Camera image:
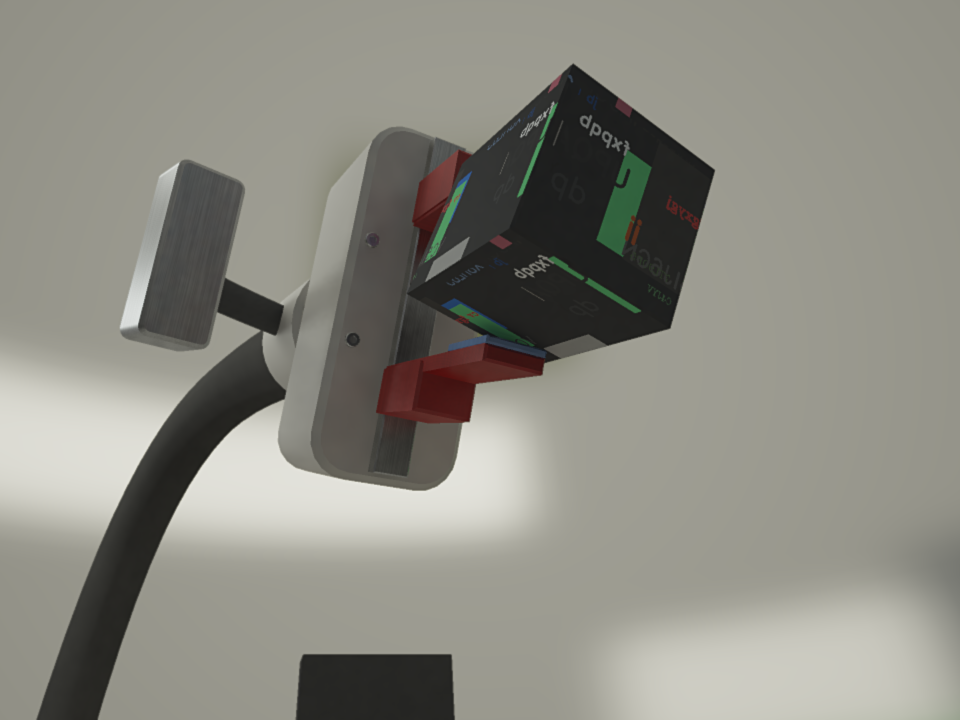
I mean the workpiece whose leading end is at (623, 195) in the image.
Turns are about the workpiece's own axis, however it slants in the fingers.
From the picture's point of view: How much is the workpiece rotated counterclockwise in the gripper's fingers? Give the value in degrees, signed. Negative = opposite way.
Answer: -13.5
